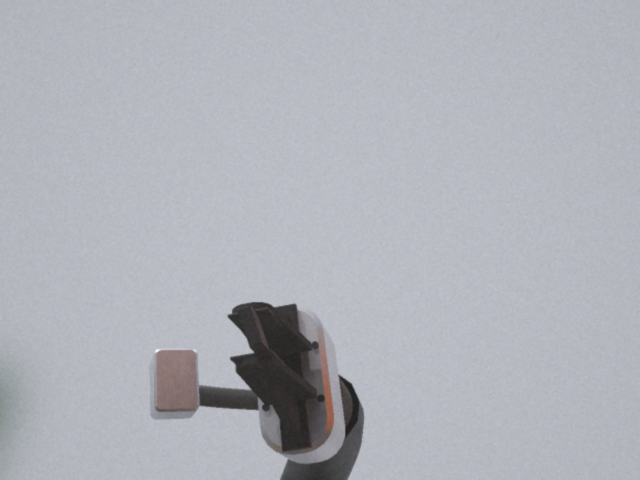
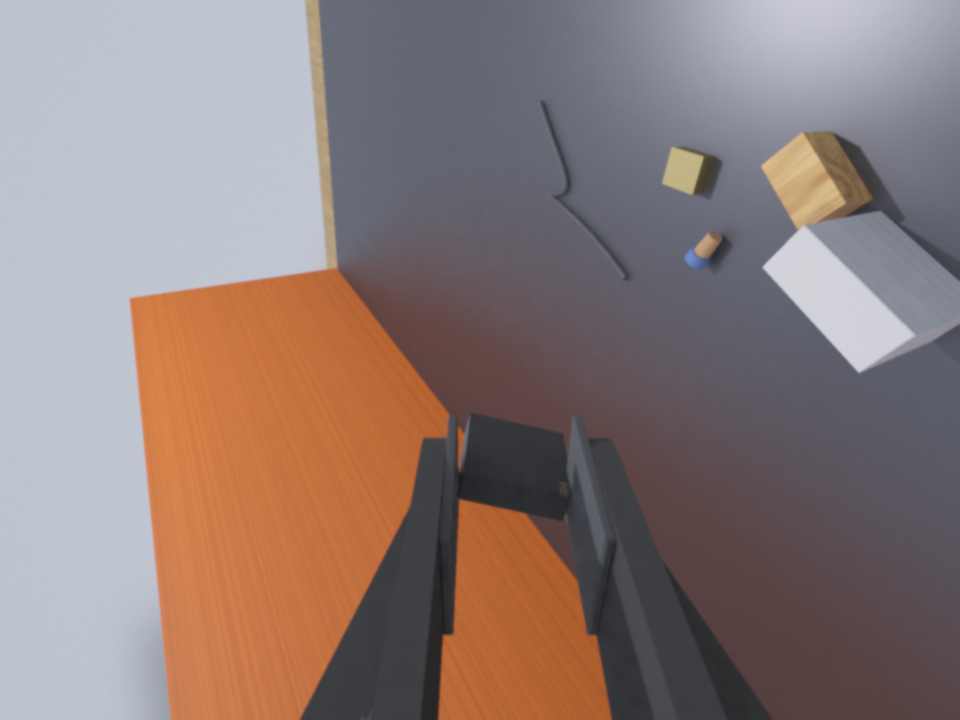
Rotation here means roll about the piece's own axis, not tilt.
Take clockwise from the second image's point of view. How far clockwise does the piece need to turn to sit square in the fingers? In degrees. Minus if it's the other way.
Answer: -13
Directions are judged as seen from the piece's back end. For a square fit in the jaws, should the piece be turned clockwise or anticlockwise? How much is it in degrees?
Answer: anticlockwise, 13°
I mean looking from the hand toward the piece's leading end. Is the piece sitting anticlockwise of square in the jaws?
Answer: no
